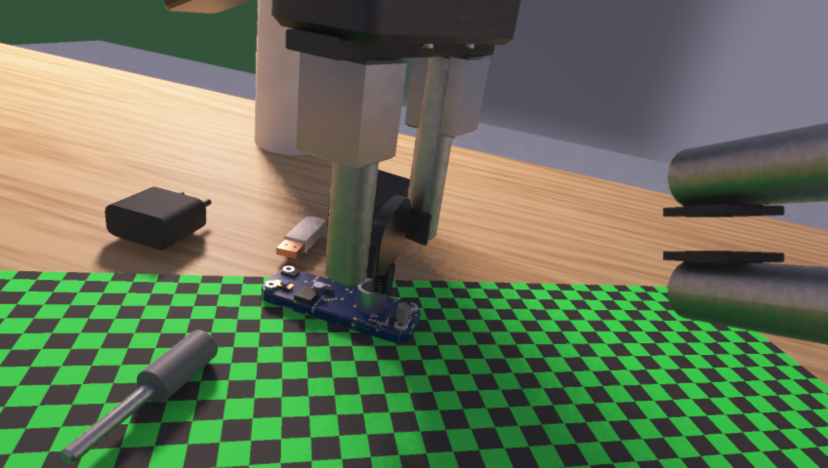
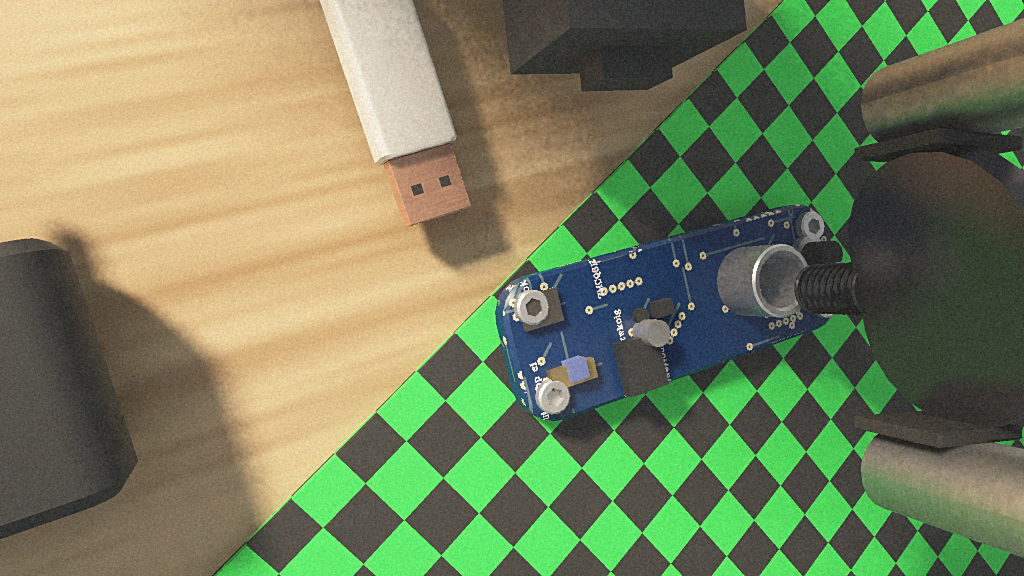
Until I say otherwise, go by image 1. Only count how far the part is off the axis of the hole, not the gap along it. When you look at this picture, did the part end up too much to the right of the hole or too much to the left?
right
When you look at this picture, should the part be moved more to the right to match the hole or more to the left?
left
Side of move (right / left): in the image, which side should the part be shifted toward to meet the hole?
Left
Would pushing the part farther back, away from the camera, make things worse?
No
